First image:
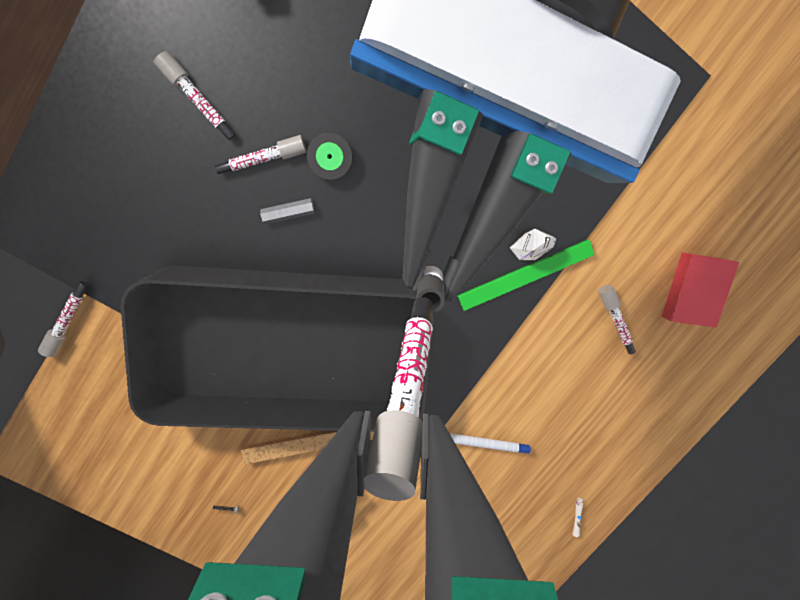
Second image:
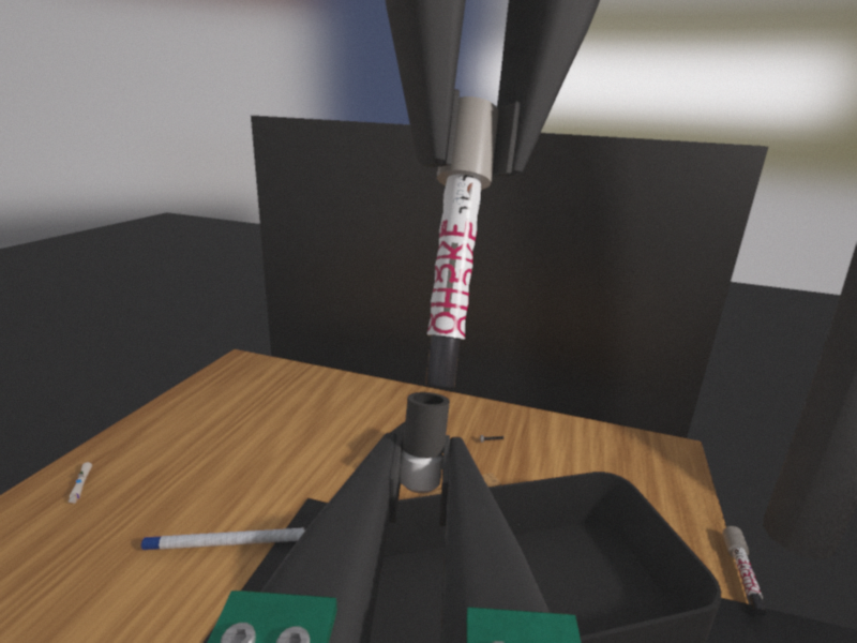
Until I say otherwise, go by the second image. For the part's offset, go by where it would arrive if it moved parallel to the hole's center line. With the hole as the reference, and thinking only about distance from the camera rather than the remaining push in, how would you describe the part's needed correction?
Closer to the camera
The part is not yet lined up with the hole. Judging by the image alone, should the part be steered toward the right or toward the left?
Toward the left
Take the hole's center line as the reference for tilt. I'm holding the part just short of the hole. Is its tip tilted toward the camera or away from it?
Toward the camera.
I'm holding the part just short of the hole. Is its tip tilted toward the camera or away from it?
Toward the camera.
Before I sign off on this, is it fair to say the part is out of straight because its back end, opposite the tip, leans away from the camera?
Yes
